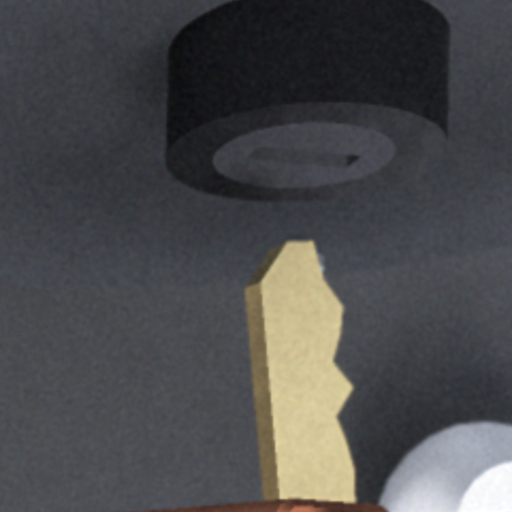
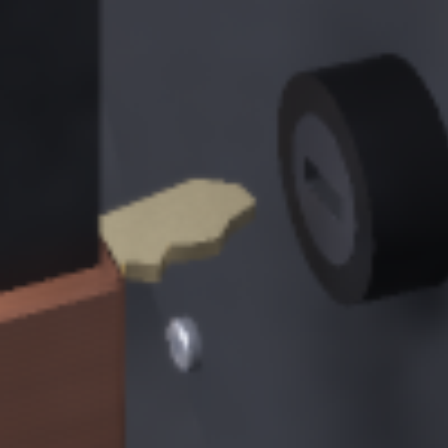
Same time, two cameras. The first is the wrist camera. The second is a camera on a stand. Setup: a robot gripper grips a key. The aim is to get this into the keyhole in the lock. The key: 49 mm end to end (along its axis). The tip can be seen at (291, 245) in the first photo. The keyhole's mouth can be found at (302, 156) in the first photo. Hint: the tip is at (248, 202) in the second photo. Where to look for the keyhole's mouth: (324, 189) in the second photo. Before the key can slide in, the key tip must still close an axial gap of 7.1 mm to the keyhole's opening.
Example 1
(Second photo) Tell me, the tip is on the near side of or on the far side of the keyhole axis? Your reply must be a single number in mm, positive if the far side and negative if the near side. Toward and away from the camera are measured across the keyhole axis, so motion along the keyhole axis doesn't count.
0.6
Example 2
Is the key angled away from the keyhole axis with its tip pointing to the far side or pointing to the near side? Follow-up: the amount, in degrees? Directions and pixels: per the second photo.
far side, 5°
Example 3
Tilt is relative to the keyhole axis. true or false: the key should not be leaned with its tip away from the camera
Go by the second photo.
true
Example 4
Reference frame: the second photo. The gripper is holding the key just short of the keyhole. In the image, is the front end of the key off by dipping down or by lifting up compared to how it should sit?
up
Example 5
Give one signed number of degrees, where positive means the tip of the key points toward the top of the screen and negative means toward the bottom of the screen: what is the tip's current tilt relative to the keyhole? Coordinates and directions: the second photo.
8
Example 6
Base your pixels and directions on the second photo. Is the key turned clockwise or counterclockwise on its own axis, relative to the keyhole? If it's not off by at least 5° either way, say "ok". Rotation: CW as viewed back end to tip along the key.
clockwise
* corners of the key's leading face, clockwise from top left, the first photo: (271, 248), (287, 242), (312, 241), (296, 247)
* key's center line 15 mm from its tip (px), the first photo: (308, 436)
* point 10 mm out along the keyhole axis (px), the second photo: (220, 213)
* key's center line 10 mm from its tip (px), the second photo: (151, 241)
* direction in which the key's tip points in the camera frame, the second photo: [0.83, -0.37, 0.42]
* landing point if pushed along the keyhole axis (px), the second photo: (320, 185)
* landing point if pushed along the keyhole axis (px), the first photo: (294, 156)
